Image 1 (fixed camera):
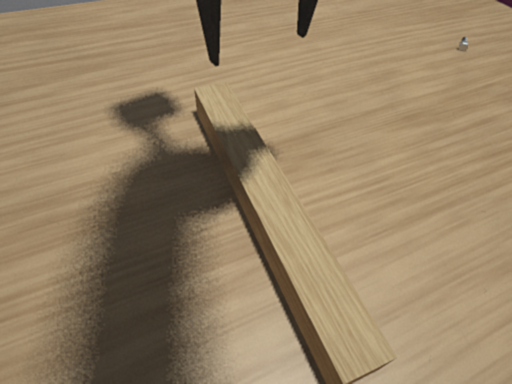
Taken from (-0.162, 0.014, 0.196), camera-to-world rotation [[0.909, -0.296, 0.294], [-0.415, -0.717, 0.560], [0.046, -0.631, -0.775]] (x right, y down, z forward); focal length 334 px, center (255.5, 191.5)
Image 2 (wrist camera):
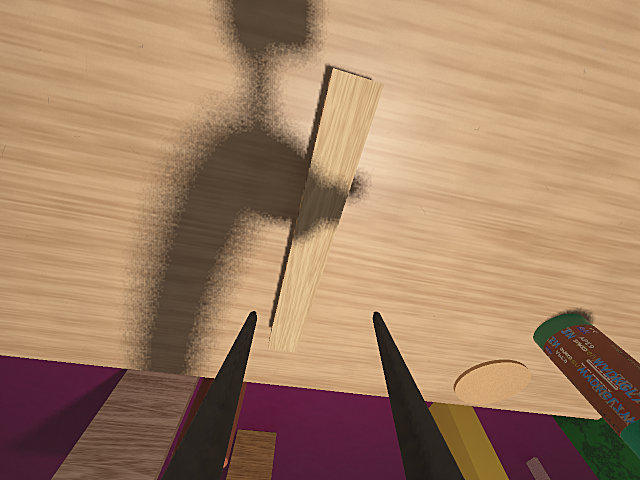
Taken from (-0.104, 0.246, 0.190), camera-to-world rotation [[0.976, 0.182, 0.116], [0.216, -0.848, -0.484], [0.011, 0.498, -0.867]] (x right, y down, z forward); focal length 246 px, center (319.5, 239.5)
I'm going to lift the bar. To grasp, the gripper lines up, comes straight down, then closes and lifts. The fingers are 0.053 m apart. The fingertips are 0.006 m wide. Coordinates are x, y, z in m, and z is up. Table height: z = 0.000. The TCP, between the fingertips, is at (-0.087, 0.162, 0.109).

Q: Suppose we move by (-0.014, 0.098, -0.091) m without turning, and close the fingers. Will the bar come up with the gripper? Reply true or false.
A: false
